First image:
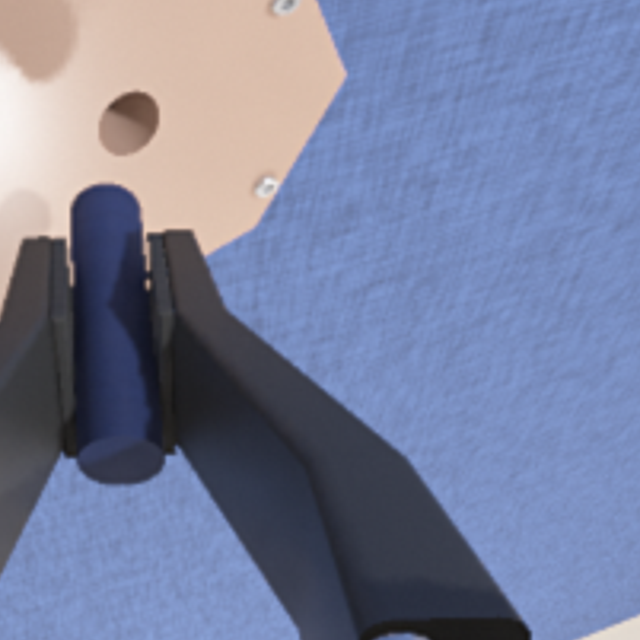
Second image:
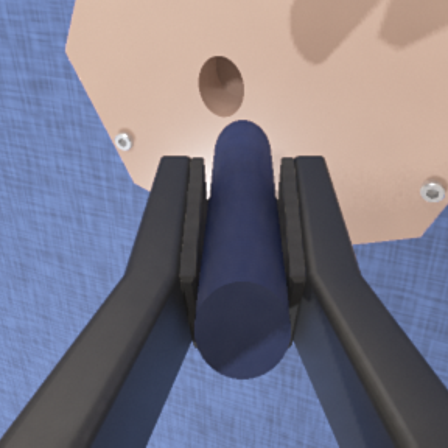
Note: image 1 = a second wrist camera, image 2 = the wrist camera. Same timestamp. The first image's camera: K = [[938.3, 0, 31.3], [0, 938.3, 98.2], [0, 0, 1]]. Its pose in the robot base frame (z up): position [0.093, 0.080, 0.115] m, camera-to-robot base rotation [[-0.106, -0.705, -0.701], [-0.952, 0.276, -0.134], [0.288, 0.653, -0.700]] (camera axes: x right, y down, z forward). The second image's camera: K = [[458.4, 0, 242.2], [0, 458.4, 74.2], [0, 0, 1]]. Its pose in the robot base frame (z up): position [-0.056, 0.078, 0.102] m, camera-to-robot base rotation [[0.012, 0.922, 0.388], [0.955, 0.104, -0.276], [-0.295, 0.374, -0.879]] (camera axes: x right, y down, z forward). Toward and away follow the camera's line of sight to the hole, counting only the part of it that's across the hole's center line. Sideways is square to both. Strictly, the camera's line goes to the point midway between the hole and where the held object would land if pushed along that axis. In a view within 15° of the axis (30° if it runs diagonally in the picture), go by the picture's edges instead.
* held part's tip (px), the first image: [105, 214]
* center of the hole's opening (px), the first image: [129, 124]
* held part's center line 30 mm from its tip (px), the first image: [118, 419]
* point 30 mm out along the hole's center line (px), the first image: [208, 273]
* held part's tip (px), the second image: [242, 155]
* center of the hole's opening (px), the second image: [221, 87]
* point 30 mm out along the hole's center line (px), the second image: [156, 163]
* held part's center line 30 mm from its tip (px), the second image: [242, 293]
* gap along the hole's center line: 18.3 mm
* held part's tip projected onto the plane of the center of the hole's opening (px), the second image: [268, 109]
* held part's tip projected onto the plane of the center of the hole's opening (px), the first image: [64, 126]
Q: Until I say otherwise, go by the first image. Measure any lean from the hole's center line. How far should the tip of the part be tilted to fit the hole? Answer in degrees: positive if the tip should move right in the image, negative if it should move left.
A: -17.0°
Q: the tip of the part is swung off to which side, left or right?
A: right
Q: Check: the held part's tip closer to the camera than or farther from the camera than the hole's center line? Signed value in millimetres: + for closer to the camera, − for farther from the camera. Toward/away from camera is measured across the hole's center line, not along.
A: 6.4
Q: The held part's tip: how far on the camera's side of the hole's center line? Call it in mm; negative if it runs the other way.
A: 6.4
